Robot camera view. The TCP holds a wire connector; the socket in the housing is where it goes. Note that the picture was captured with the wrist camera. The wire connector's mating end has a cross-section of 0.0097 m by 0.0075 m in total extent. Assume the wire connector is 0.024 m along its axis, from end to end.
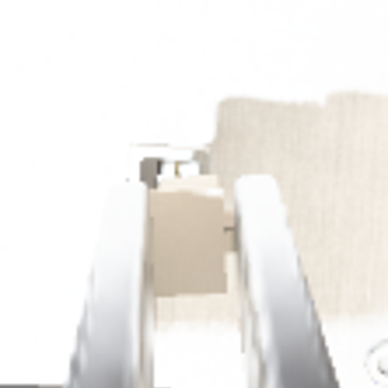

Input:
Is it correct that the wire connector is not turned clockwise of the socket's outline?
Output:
Yes
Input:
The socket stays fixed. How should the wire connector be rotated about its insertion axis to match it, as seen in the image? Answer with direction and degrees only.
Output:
clockwise 6 degrees
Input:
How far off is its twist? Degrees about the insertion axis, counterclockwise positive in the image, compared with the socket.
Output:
+6
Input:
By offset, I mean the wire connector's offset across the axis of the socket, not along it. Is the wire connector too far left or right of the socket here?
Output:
right
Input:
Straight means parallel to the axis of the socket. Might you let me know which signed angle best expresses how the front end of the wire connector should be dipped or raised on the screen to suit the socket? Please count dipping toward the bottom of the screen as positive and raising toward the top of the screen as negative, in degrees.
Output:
-8°
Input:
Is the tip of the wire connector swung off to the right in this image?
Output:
Yes.
